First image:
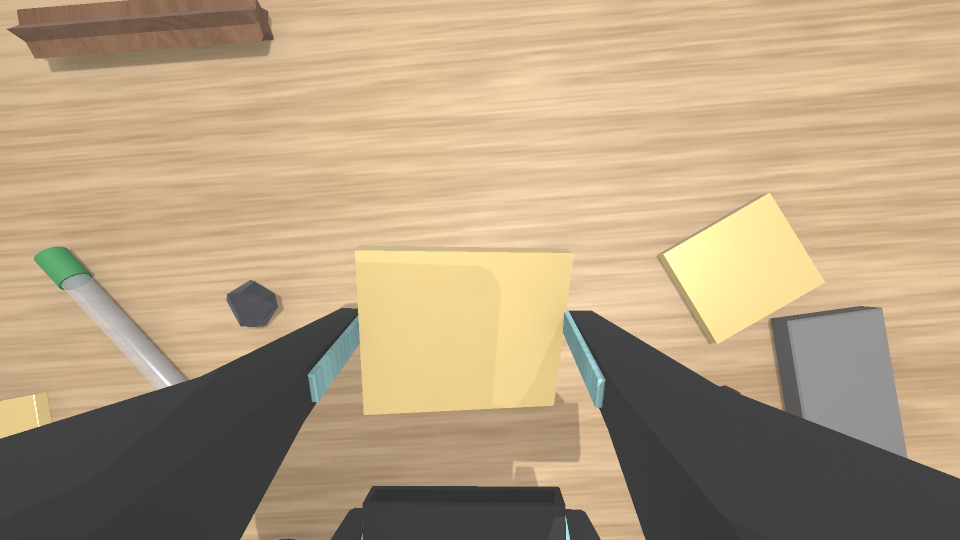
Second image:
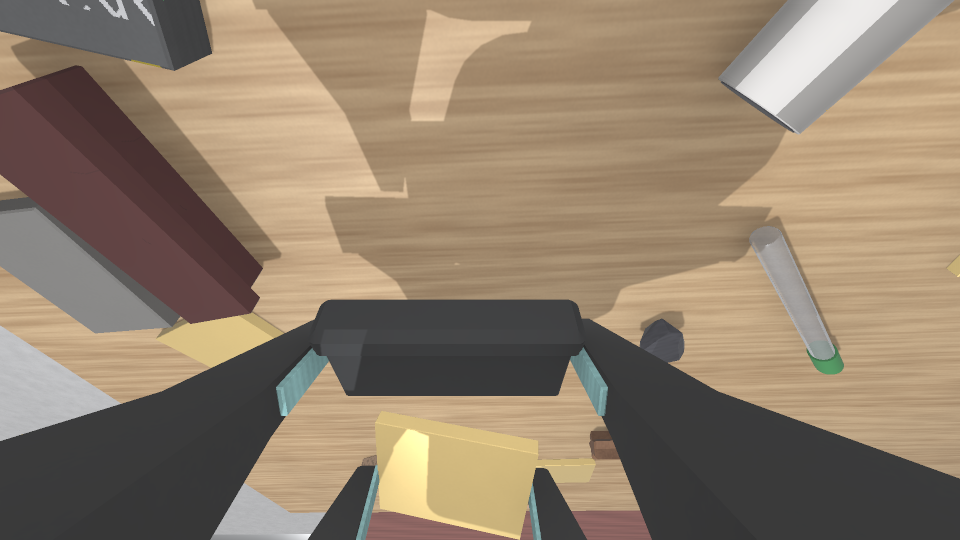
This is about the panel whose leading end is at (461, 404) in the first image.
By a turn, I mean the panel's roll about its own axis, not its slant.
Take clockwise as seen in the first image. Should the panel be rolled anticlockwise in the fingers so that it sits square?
no

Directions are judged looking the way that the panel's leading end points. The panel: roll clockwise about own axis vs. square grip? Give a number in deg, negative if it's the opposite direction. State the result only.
-10
